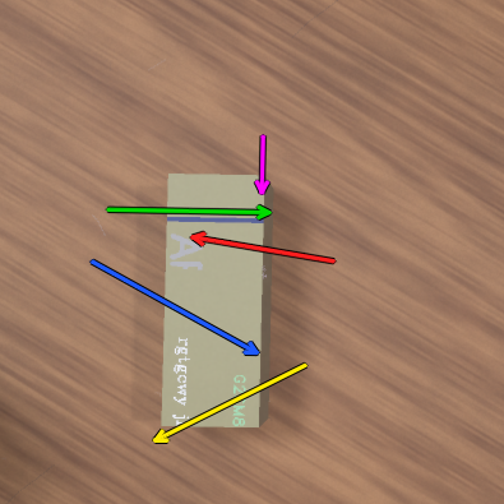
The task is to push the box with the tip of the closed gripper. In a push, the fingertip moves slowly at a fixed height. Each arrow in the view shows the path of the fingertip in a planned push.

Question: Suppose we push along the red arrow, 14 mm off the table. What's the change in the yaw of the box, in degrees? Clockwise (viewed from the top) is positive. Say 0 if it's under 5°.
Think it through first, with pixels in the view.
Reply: The push goes from (333, 261) to (193, 237).
In the view, it goes mostly left.
The center of mass is at (220, 301).
The push's line passes above the center of mass.
Pushing left, above the center of mass, turns it counterclockwise.
Answer: -42
